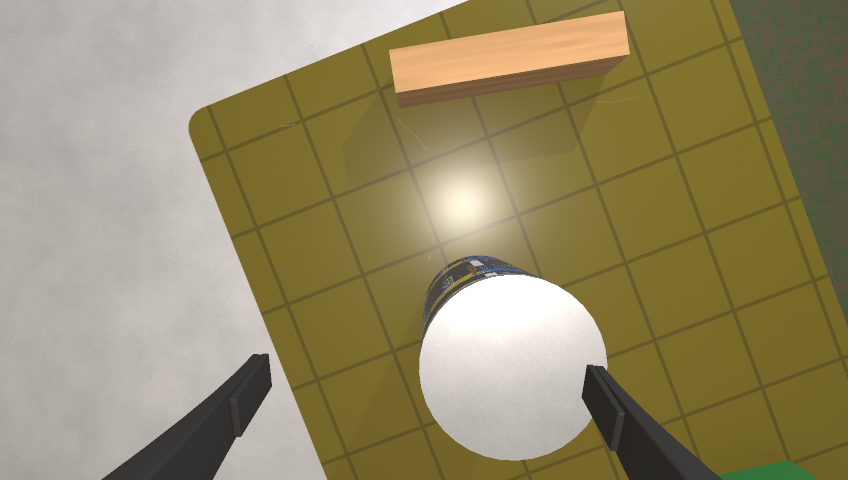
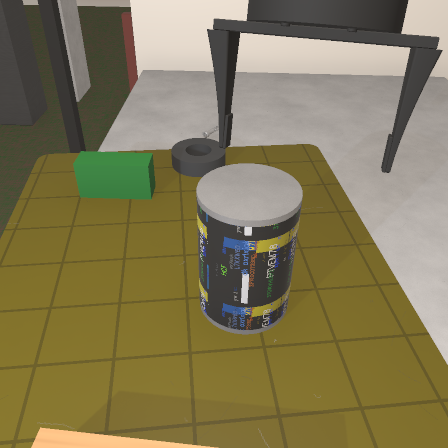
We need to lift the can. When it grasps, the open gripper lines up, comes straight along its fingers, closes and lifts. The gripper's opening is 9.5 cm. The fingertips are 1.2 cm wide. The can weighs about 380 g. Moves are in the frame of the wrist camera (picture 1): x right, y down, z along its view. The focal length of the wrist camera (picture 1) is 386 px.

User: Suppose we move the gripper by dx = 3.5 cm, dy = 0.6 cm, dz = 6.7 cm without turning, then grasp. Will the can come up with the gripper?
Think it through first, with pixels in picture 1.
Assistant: Open fingertips: [399, 335] and [598, 341]
Their height above the table: 7.8 cm
Way in: clear.
The fingers overlap it by 3.5 cm from their tips.
Width at the pads: 7.3 cm
Once gripped, the pads press on it head-on.
Weight: about 380 g
Center of mass: [491, 331]
The pads can hold that.
Answer: Yes

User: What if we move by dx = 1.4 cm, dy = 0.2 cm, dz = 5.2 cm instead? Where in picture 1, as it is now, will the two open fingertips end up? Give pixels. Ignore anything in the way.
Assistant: [349, 333] and [567, 341]

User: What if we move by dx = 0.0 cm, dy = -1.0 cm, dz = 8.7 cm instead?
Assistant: [335, 295] and [515, 301]

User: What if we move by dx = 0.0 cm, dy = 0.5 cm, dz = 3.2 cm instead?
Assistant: [303, 353] and [549, 362]

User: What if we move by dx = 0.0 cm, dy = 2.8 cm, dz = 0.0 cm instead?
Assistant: [271, 462] and [583, 474]

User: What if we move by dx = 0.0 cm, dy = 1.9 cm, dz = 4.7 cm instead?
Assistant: [314, 377] and [537, 384]

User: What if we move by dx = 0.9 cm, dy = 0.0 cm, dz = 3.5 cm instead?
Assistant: [329, 339] and [569, 347]

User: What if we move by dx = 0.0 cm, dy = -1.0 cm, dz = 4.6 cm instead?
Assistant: [313, 310] and [538, 317]

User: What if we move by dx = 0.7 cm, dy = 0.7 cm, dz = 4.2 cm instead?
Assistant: [328, 352] and [559, 360]
